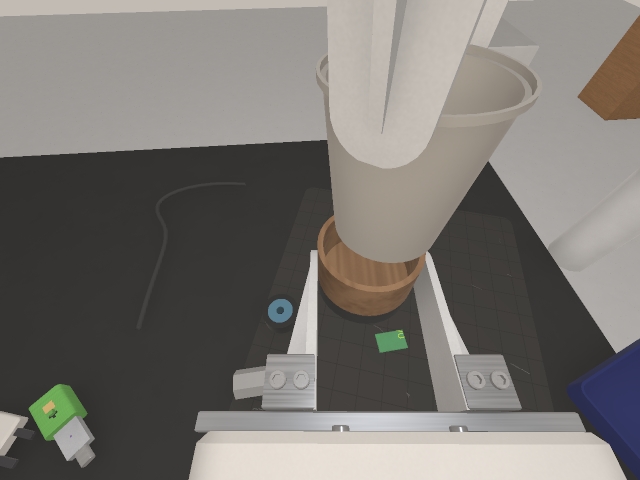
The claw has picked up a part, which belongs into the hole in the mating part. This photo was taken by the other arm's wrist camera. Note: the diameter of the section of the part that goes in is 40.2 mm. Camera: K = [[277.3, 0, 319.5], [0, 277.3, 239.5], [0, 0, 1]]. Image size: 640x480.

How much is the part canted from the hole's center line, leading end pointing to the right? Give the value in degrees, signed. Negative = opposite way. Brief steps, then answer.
Leading end at (384, 222)
20 mm back along its center line: (394, 183)
If it were straight, that would be at (394, 184)
The difference has a component of 1.1 px to the left
At about 2.92 px/mm, that's 1.1 / 2.92 = 0.4 mm
Its back end leans asin(0.4 / 20) = 1° that way, so its leading end points to the right
Answer: 1
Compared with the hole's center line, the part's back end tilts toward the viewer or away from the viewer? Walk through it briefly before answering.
If it were straight, the part would be seen about 43° from end-on
It's seen about 46° from end-on
Its back end leans 46 - 43 = 3° away from the viewer, so its leading end points toward the viewer
Answer: away
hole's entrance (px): (370, 243)
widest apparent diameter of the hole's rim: 98 px
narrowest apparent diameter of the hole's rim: 75 px
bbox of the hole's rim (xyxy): [323, 209, 419, 286]
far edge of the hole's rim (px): (379, 211)
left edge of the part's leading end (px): (336, 212)
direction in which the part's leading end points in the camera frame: [0.01, 0.65, 0.76]
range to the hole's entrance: 12.8 cm
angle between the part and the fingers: 2°
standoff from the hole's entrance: 16.1 mm
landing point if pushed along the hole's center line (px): (377, 246)
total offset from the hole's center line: 3.4 mm
